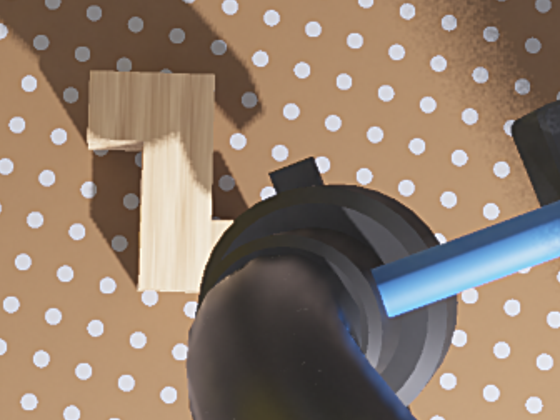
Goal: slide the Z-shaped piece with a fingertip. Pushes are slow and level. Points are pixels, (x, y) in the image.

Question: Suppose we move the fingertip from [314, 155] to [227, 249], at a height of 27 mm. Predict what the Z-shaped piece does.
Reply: It slides, and turns clockwise by about 25° (seen from above).
